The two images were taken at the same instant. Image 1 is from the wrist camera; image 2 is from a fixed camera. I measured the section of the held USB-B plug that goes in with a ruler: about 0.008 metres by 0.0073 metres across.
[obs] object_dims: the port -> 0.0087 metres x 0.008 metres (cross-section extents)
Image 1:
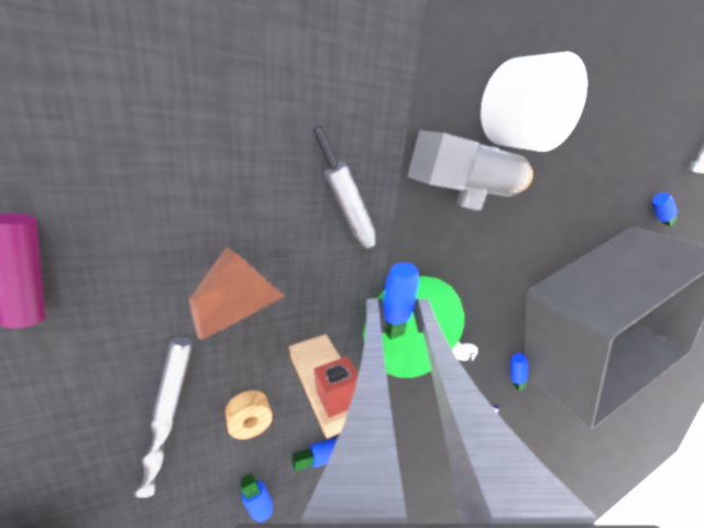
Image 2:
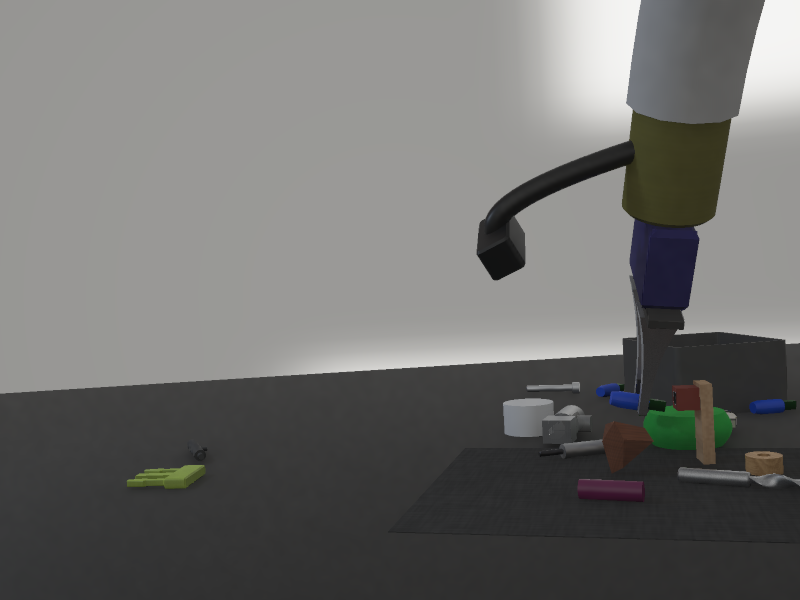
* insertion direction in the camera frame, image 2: [0.99, -0.05, -0.11]
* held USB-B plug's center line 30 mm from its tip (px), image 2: [621, 399]
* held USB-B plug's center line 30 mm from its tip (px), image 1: [402, 284]

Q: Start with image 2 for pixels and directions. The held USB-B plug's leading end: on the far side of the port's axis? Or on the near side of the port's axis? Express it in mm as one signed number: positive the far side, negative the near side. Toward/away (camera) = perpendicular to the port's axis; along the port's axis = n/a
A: 34.8

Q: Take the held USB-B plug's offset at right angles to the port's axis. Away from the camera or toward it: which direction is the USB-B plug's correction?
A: Toward the camera.
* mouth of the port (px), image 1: [337, 373]

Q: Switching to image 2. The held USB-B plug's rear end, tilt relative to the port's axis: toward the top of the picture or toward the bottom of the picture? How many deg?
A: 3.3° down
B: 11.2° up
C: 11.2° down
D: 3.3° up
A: B

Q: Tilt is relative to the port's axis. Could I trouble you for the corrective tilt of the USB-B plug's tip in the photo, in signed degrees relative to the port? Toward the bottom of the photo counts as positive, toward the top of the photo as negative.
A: -11.2°
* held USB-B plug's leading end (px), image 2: [664, 406]
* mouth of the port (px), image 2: [674, 398]
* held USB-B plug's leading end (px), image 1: [393, 332]
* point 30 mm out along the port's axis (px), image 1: [331, 313]
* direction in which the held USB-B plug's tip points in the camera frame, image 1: [-0.05, 0.79, 0.61]
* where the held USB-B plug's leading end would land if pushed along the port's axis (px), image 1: [393, 333]
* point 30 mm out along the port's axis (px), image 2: [628, 399]
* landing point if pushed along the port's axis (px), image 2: [665, 406]

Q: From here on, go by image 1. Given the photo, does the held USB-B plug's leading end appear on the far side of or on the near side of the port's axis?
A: far side

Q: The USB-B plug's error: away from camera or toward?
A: Away from the camera.

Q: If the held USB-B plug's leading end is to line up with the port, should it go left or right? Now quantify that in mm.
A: left, 25.3 mm

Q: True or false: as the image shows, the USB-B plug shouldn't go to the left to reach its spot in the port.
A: False
